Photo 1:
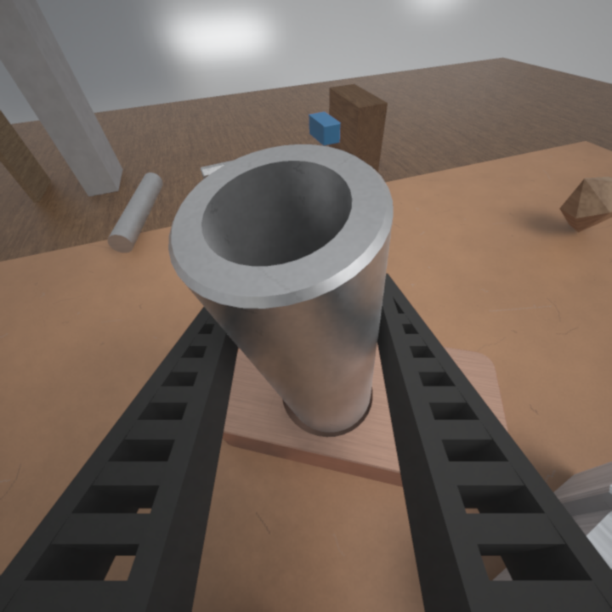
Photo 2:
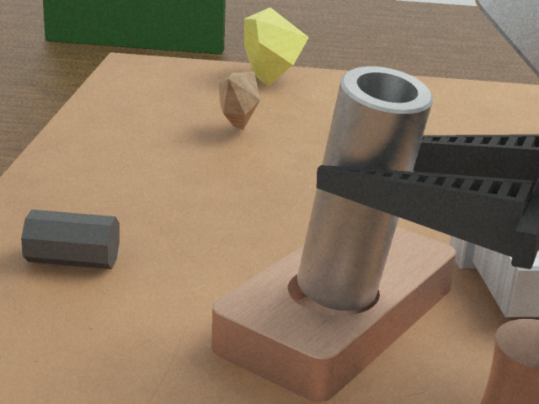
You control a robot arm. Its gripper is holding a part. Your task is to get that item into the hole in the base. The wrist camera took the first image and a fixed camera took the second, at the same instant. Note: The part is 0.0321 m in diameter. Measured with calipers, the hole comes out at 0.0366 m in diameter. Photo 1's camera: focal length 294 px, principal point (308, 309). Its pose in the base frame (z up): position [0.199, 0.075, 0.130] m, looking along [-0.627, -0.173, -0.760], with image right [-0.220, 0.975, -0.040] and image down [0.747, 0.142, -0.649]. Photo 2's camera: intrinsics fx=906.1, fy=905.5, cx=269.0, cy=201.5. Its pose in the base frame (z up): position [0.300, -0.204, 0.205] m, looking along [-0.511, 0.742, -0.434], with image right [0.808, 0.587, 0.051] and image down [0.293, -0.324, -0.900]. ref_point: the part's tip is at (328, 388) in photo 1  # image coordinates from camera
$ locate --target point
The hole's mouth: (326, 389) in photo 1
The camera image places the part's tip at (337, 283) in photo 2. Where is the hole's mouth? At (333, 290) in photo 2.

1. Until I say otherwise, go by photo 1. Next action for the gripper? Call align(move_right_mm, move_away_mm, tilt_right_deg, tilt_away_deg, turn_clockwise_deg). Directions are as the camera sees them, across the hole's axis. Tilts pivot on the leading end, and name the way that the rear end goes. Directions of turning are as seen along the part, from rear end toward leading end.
align(-0.8, 0.9, 5, 9, 0)
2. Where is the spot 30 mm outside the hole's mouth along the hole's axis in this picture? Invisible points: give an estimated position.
(327, 349)
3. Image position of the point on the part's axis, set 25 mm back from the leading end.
(322, 366)
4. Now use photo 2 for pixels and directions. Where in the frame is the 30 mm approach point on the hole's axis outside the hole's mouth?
(340, 223)
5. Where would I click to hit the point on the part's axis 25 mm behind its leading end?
(350, 233)
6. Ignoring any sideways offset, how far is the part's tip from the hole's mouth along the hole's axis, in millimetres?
3.2 mm
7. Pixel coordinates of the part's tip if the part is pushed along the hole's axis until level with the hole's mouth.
(336, 290)
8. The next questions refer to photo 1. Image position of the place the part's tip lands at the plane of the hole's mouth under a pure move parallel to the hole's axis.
(328, 392)
